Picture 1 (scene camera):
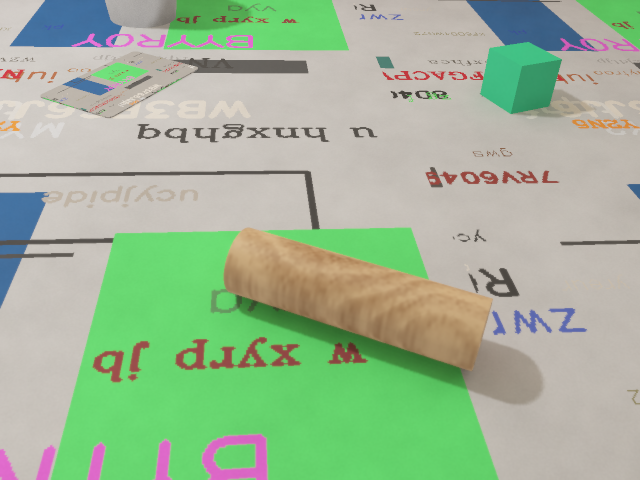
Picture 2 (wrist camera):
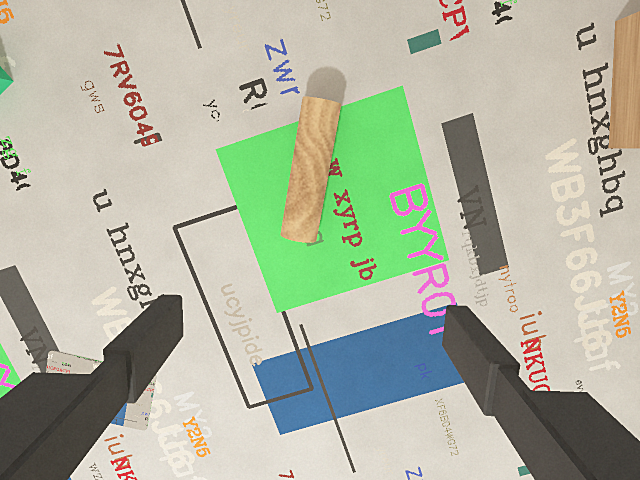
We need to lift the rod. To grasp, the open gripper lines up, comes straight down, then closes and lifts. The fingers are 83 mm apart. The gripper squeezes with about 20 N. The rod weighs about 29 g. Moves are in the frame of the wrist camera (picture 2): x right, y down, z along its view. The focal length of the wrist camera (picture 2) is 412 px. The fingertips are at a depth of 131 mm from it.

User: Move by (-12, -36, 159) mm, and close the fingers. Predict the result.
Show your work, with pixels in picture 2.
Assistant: Open fingertips: (241, 223) and (359, 227)
Their height above the table: 12 mm
Way in: clear.
The fingers overlap it by 14 mm from their tips.
Width at the pads: 27 mm
Once gripped, the pads press on it about 5° from head-on.
Weight: about 29 g
Center of mass: (309, 171), 38 mm horizontally from the middle of where it's gripped
The pads can hold that.
Answer: It's held firmly, and lifts cleanly.

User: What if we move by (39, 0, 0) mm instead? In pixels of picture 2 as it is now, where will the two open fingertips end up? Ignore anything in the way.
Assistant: (305, 316) and (565, 325)

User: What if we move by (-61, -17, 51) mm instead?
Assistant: (84, 256) and (272, 263)

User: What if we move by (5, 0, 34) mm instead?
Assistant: (225, 299) and (431, 306)

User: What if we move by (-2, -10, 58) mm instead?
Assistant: (220, 270) and (400, 277)

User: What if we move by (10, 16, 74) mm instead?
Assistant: (253, 321) and (420, 327)

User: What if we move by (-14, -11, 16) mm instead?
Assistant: (159, 277) and (391, 285)

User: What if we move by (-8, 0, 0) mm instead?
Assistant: (158, 316) and (418, 325)

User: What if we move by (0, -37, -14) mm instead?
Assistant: (167, 194) and (457, 205)
